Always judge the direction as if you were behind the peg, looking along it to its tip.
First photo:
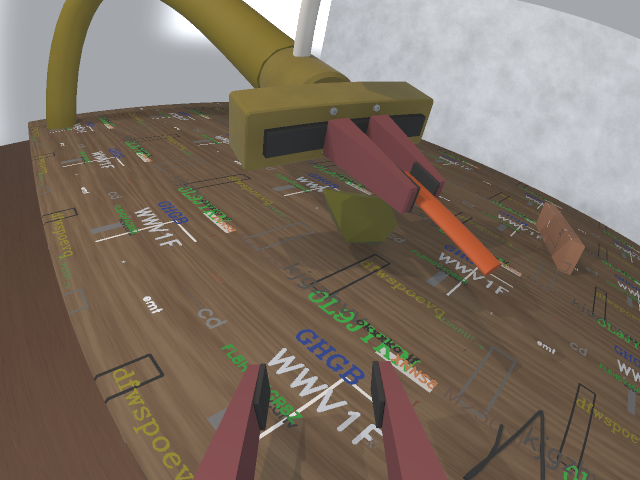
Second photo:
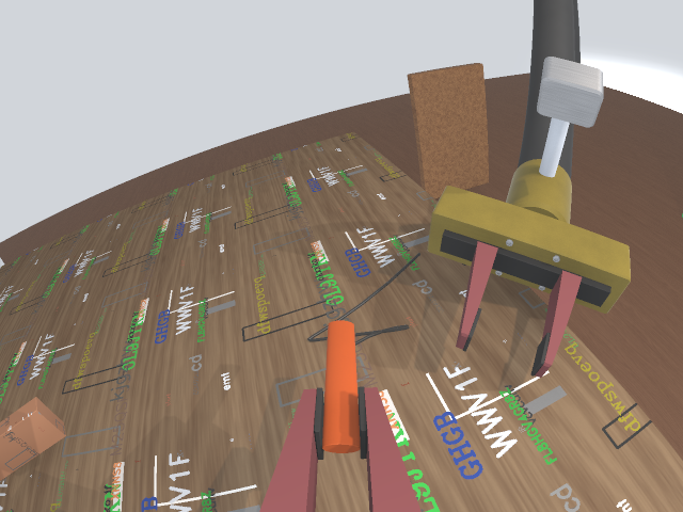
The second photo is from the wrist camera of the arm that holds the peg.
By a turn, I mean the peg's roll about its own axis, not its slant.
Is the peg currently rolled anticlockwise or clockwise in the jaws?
clockwise
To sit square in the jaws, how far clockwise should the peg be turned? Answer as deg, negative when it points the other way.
-4
